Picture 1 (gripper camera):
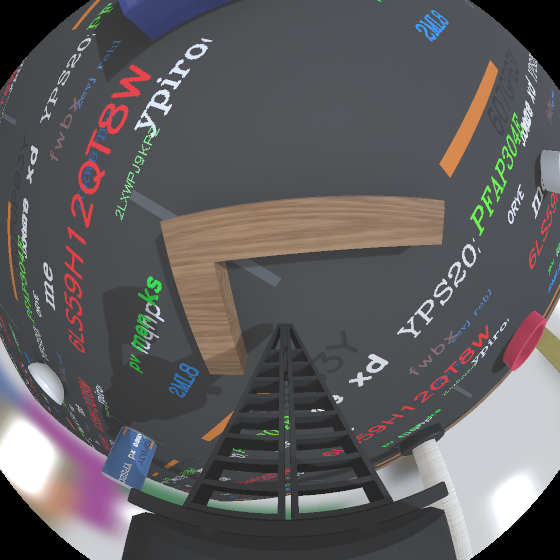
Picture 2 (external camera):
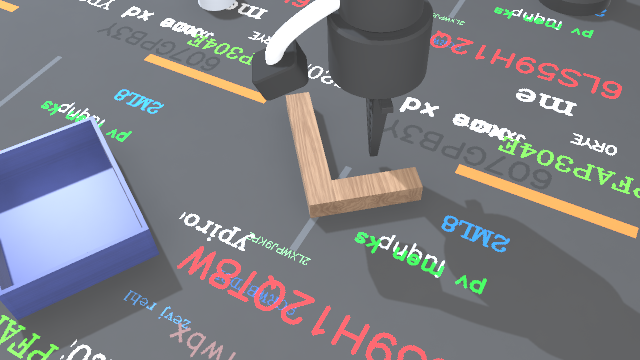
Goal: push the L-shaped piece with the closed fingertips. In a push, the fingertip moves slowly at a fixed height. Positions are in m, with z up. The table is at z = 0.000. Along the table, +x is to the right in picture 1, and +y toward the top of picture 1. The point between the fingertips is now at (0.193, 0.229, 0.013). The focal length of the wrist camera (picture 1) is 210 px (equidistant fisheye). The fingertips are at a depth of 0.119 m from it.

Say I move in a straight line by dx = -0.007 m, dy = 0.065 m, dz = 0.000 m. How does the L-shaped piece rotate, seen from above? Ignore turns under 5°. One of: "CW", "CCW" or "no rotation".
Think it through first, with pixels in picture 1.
The push goes from (285, 328) to (271, 212).
In picture 1, it goes mostly up.
The center of mass is at (272, 261).
The push's line passes through the center of mass.
Pushing up, through the center of mass, slides it with almost no turn.
Answer: no rotation

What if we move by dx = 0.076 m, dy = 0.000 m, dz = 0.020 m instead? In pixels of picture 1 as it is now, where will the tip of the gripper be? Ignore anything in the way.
(416, 342)

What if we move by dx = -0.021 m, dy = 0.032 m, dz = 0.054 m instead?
(217, 348)
